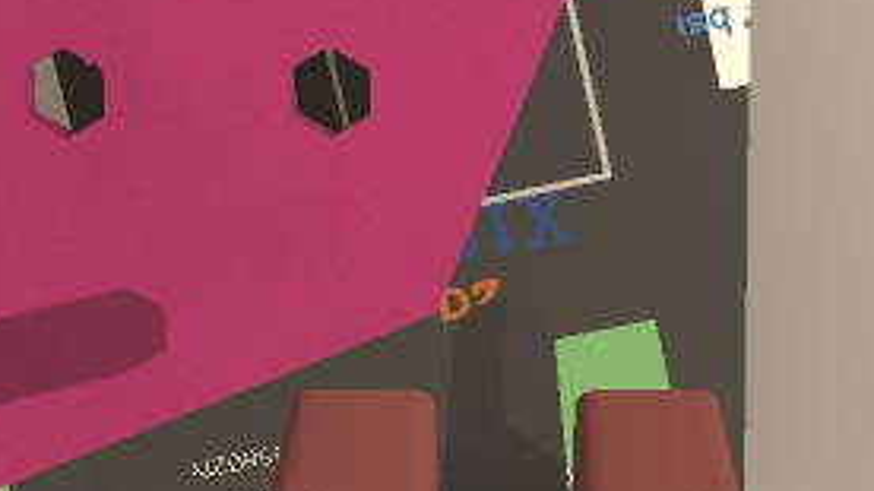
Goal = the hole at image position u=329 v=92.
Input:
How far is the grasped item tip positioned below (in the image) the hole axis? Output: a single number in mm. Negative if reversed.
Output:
+14
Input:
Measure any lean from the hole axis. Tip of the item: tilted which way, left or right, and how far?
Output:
3° to the left
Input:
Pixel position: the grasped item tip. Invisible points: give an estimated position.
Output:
[504, 343]
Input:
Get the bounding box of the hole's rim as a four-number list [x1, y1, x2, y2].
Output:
[289, 49, 370, 136]
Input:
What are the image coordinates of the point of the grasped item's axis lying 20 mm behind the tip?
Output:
[504, 420]
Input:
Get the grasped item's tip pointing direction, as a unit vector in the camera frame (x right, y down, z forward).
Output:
[0.00, -0.16, 0.99]
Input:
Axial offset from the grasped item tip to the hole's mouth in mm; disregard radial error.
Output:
Unclear from nearly end-on: roughly 36 to 56 mm. A side view would help.
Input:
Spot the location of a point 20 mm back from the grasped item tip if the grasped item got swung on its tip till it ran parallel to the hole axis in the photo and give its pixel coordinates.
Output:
[488, 422]
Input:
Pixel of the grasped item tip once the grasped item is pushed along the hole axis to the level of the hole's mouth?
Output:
[528, 231]
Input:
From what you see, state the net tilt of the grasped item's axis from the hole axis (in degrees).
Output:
3
